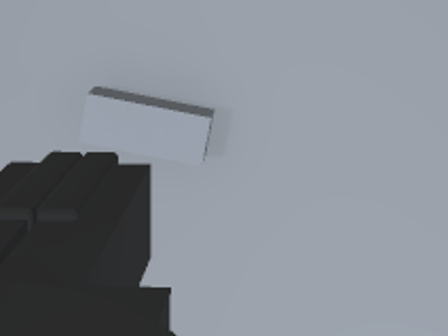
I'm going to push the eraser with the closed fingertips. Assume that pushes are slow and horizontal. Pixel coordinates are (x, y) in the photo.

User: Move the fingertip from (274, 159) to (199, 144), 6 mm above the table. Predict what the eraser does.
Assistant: It slides along with almost no turn.
